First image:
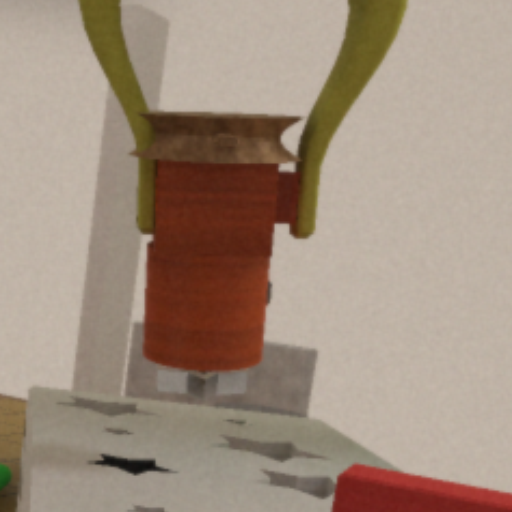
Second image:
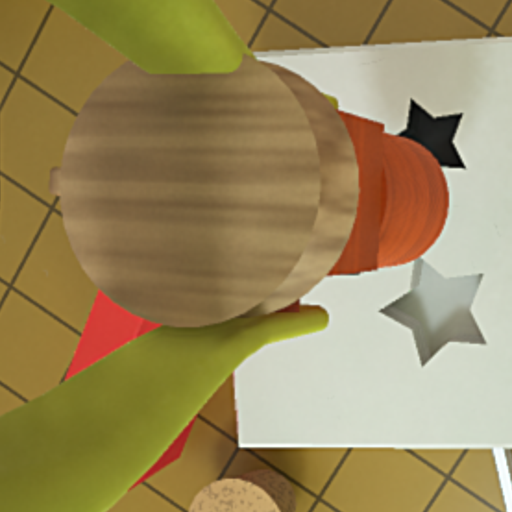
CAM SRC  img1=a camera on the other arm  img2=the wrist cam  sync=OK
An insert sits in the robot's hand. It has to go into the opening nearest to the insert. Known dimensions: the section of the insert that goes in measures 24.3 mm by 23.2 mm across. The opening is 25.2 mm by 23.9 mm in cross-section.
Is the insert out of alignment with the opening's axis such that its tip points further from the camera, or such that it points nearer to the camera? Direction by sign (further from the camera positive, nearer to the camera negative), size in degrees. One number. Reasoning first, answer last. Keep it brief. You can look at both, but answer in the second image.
If it were straight, the insert would be seen about 20° from end-on
It's seen about 28° from end-on
Its rear end leans 28 - 20 = 8° further from the camera, so its tip points nearer to the camera
Final answer: -8

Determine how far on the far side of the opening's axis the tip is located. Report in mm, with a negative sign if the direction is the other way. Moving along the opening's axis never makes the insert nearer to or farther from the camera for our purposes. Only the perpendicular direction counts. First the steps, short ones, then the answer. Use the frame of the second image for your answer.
The second image: tip at (405, 202), opening at (427, 142)
The first image: tip at (200, 388), opening at (130, 464)
Let g be the gap along the axis, d the offset away from the second image's camera, and s the offset downward in the second image
s ≈ 16.4 mm
In the second image it looks 4.4 mm out along the axis: 0.3 g + 0.94 d - 0.13 s = 4.4
In the first image it looks 23.3 mm out along the axis: 0.98 g - 0.19 d + 0.02 s = 23.3
Solving: g = 23.3 mm, d = -0.5 mm
Final answer: -0.5

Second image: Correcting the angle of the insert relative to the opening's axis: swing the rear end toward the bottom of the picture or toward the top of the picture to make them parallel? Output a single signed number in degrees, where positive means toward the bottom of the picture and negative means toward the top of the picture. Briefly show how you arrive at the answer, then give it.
Tip at (405, 202)
50 mm back along its center line: (277, 191)
If it were straight, that would be at (313, 219)
The difference has a component of 28.8 px toward the top of the picture
At about 5.38 px/mm, that's 28.8 / 5.38 = 5.4 mm
Its rear end leans asin(5.4 / 50) = 6° that way, so its tip points toward the bottom of the picture
Final answer: 6

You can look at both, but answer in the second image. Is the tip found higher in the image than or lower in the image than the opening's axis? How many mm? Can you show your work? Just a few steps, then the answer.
Tip at (405, 202), opening at (427, 142)
Gap along the axis ≈ 23.3 mm
Pushed straight in, it lands at (432, 197)
Its miss has a component of 55.4 px toward the bottom of the picture
Scale that way ≈ 3.38 px/mm
Offset = 55.4 / 3.38 = 16.4 mm
Final answer: Lower, 16.4 mm

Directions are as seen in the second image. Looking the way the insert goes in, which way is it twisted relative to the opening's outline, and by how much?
Clockwise, 4°

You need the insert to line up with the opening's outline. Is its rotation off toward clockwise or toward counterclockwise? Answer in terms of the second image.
It's off toward clockwise.

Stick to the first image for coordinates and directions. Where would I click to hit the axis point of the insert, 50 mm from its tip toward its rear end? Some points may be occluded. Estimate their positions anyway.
(211, 203)

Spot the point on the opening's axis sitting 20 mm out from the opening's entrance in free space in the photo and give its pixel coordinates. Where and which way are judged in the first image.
(140, 394)

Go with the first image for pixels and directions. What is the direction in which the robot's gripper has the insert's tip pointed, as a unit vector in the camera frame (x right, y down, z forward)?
[-0.03, 0.93, 0.36]

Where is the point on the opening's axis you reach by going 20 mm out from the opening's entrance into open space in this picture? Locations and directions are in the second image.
(404, 140)

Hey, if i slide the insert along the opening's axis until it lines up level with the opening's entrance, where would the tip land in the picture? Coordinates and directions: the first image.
(188, 470)
